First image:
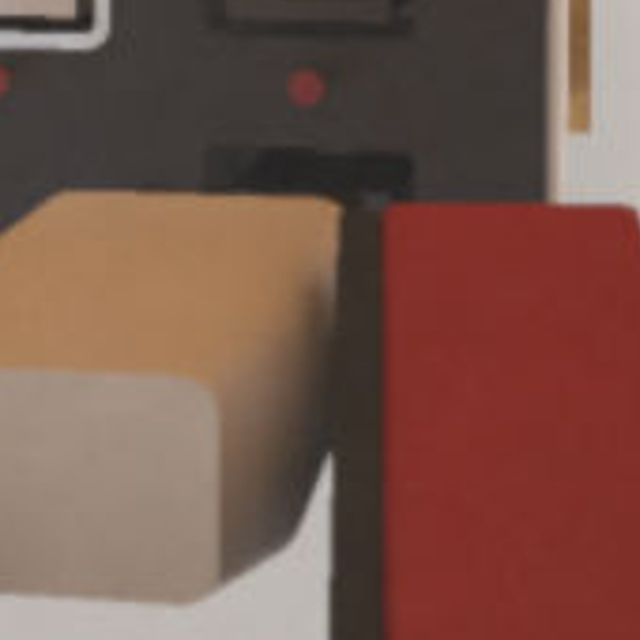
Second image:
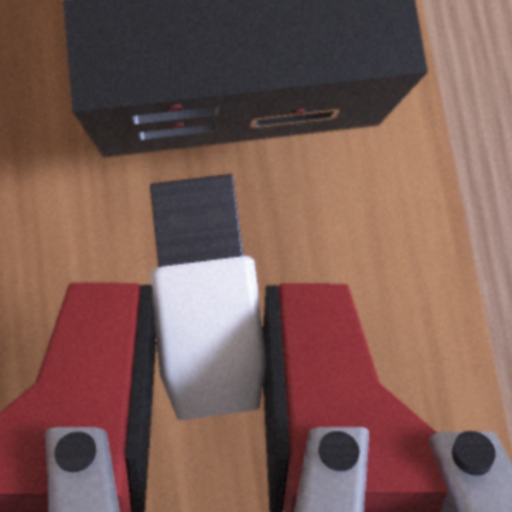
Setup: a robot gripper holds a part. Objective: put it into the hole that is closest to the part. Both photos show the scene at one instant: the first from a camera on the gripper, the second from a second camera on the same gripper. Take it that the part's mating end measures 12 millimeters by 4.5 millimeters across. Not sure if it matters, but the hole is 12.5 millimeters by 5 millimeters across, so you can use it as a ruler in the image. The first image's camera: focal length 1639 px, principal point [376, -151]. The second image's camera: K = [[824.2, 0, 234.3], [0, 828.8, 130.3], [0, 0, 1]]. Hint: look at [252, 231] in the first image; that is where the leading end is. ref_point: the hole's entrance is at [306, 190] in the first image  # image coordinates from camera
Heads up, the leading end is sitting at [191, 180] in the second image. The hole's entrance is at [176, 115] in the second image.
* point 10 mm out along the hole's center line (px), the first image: [274, 233]
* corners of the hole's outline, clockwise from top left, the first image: [200, 144], [413, 150], [413, 237], [200, 229]
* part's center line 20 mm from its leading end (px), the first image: [151, 360]
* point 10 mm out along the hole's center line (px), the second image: [183, 182]
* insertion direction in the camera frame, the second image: [-0.12, -0.97, 0.21]
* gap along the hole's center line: 9.9 mm
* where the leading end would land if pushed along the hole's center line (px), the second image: [184, 114]
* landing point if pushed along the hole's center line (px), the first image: [286, 188]
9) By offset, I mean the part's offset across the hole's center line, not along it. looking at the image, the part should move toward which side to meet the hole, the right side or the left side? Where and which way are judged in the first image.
the right side
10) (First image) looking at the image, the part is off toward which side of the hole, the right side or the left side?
the left side
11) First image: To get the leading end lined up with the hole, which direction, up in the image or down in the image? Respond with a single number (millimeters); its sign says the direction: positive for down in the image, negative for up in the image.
0.0
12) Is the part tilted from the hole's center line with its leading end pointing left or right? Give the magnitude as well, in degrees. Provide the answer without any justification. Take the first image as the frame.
0 degrees
